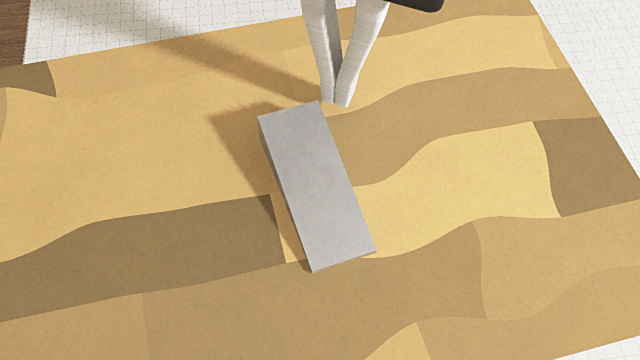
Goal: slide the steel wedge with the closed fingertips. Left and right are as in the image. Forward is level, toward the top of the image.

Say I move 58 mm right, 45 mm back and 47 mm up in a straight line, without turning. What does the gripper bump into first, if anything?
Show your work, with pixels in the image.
Path of the gripper's tip: (338, 94) to (445, 105)
Height above the table: 12 mm to 59 mm
Nothing is in the way.
Answer: Nothing
